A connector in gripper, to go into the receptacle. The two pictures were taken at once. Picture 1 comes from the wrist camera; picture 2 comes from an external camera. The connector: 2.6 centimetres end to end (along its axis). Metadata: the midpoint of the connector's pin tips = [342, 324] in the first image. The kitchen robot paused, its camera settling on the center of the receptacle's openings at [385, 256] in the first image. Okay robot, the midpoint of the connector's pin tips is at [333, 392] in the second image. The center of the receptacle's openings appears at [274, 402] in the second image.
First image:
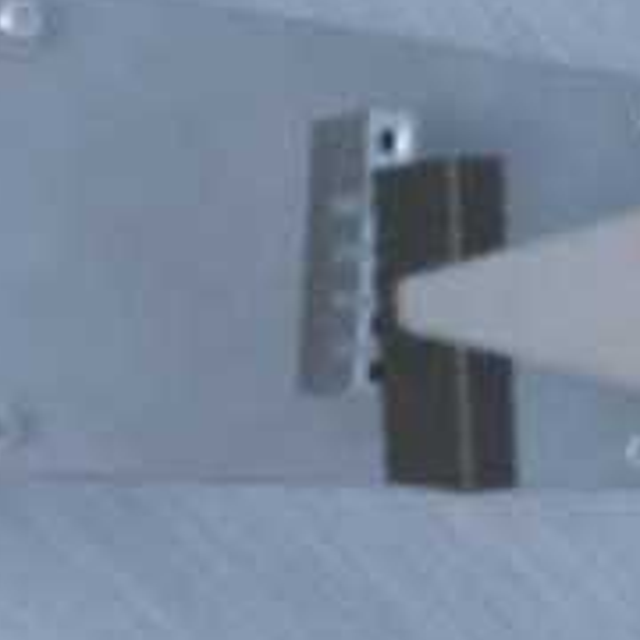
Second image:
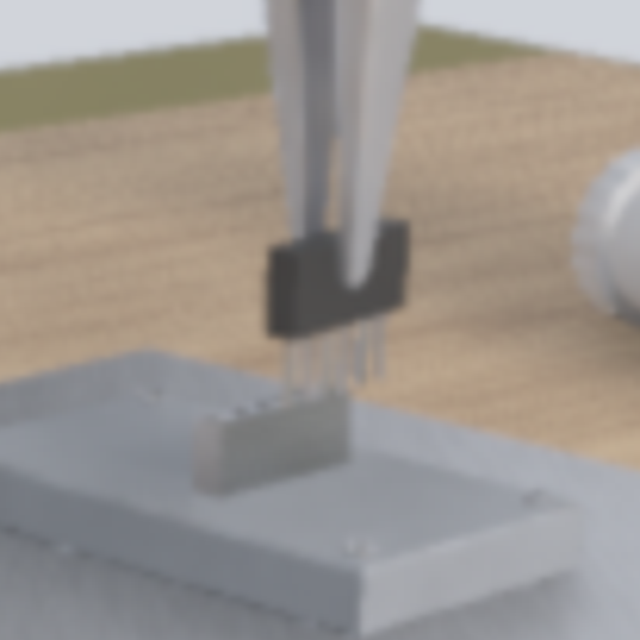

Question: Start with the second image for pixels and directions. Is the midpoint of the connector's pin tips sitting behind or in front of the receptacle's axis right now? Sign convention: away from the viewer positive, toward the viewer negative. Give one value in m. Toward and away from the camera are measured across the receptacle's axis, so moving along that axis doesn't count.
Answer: 0.0020
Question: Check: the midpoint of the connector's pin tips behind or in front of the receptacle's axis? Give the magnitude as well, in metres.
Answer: 0.0020 m behind
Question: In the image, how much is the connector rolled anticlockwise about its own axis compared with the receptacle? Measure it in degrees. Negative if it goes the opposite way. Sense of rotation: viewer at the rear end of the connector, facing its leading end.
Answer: 7
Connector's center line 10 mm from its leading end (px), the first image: [394, 324]
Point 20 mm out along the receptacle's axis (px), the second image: [278, 277]
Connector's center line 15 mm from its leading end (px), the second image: [337, 299]
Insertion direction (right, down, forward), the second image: [-0.01, 0.91, 0.42]
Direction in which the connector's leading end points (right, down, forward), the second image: [-0.02, 0.91, 0.42]
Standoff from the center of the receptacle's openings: 0.0013 m
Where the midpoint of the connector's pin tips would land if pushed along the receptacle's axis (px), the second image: [333, 400]
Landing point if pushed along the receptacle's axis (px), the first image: [336, 324]
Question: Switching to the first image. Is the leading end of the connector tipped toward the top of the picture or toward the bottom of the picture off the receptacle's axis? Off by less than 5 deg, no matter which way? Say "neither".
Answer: neither
